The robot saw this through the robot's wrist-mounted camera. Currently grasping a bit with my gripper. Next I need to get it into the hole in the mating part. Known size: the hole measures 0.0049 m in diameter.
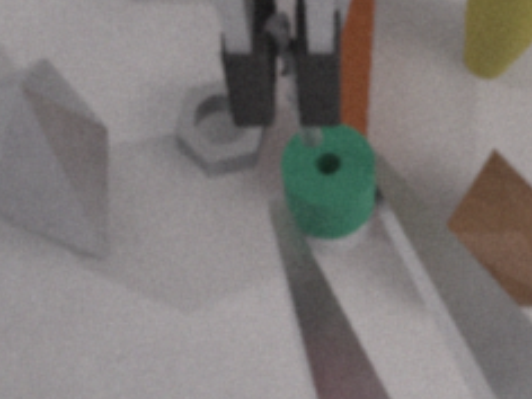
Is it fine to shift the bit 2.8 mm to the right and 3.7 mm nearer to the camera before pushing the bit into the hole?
No. Tilt the bit's tail end 4 deg to the right and 12 deg further from the camera, pivoting on its leading end. Then make that move, and guide it straight in.
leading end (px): (312, 138)
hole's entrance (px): (328, 163)
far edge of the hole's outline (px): (327, 152)
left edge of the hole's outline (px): (315, 164)
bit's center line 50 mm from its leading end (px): (282, 42)
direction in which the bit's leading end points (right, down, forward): [0.05, 0.25, 0.97]
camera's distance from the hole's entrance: 21.4 cm
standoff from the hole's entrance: 3.3 mm
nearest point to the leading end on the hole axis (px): (327, 155)
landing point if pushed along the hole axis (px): (312, 147)
